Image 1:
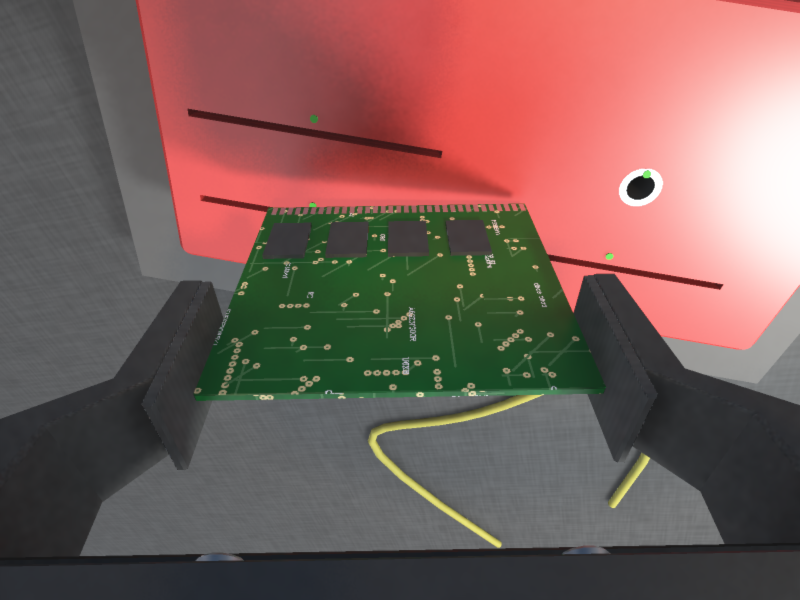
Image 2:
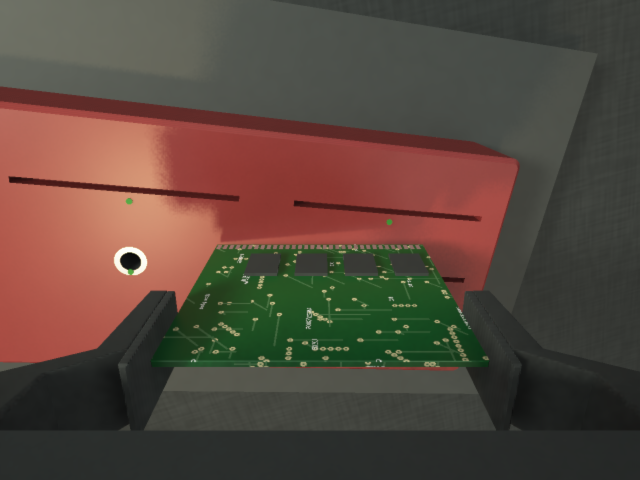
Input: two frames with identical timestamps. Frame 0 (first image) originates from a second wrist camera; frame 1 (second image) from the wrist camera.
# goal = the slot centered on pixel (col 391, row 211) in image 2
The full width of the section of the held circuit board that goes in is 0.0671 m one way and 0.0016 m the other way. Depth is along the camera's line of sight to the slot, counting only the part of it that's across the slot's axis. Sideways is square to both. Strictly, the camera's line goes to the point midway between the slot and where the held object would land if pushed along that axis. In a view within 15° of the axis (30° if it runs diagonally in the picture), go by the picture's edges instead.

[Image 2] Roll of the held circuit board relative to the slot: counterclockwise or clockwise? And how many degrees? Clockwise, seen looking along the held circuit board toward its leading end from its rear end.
7.5 degrees counterclockwise
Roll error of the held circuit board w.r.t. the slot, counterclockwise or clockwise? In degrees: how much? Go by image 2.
7.5 degrees counterclockwise
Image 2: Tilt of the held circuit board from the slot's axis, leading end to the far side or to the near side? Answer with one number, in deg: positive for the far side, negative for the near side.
+5.6
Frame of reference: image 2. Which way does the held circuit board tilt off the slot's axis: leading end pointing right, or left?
Right
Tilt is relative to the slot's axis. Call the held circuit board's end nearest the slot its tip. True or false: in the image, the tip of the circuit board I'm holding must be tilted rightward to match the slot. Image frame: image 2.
False
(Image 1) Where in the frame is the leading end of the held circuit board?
(396, 207)
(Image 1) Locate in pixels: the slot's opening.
(313, 217)
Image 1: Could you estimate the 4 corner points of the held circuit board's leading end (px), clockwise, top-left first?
(273, 207), (519, 203), (519, 208), (274, 212)
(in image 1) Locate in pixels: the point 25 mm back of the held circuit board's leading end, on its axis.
(397, 262)
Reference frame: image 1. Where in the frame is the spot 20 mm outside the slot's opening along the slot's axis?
(292, 253)
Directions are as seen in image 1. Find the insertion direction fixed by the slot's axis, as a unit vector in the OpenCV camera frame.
[0.13, -0.60, 0.79]
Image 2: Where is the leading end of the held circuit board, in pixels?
(320, 246)
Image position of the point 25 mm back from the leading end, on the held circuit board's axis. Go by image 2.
(320, 280)
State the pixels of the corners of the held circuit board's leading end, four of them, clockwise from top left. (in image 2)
(221, 244), (418, 244), (418, 248), (221, 248)
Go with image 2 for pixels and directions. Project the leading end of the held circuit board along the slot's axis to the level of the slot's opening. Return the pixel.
(316, 237)
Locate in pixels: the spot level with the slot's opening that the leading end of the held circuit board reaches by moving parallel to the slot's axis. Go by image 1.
(400, 195)
